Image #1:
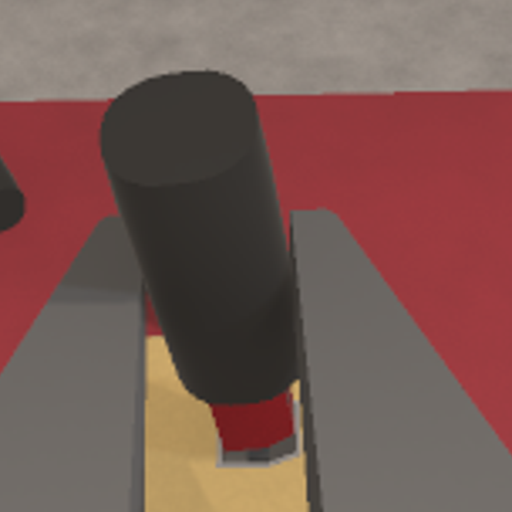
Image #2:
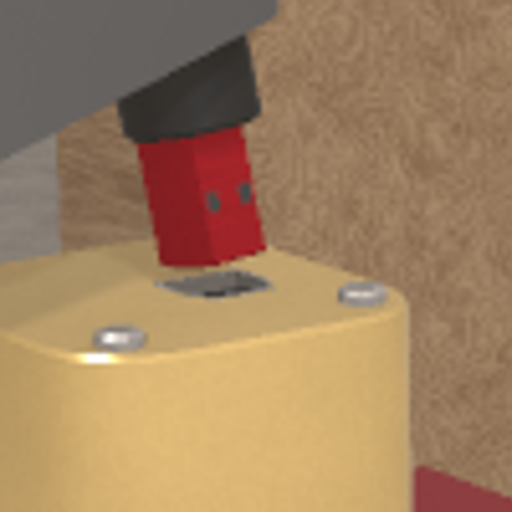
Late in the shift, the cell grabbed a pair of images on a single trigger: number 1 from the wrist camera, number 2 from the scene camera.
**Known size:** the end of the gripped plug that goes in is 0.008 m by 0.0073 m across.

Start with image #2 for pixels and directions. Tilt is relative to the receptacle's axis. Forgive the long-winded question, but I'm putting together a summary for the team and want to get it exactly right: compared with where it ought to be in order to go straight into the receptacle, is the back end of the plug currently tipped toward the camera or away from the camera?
Away
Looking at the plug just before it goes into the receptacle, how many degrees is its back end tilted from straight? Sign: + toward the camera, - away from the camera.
-4°
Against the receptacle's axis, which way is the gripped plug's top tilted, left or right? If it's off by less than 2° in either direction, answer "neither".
Left
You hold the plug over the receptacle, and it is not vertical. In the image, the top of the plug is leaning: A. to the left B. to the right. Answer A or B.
A
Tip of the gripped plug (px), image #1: (258, 413)
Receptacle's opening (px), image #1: (258, 427)
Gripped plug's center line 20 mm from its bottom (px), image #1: (228, 306)
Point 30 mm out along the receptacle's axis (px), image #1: (259, 231)
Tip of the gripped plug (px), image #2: (218, 258)
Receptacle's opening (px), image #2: (219, 285)
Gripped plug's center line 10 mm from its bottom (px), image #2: (197, 150)
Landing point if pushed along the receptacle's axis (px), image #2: (219, 285)
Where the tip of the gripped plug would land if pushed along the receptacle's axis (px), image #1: (258, 427)
